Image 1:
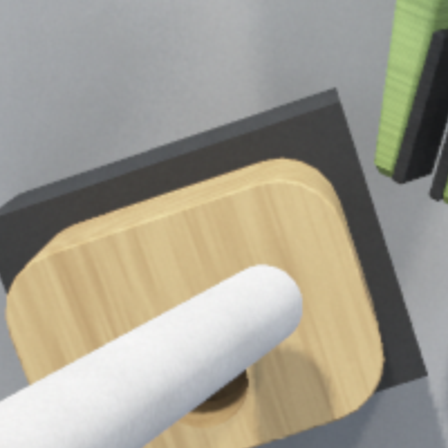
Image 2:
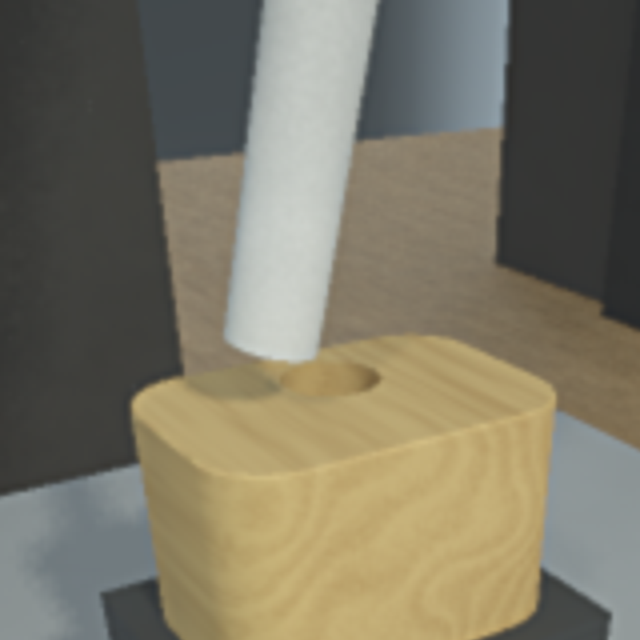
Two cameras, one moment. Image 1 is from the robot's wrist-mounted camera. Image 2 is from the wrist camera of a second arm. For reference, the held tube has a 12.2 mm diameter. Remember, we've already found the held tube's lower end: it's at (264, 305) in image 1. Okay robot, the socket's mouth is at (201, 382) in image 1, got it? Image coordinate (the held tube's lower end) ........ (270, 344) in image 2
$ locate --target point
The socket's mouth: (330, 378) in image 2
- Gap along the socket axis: 10.2 mm
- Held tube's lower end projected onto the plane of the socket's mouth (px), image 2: (276, 420)
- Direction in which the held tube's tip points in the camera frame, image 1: [0.18, -0.28, 0.94]
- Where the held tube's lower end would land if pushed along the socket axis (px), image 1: (265, 293)

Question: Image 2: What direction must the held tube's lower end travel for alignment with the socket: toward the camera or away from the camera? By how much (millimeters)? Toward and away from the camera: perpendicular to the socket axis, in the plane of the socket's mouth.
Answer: Away, 16.0 mm
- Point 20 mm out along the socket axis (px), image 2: (324, 233)

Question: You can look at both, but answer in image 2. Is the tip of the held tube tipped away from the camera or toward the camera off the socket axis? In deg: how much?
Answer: Toward, 1 deg
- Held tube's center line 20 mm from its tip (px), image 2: (295, 175)
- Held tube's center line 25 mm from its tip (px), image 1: (221, 332)
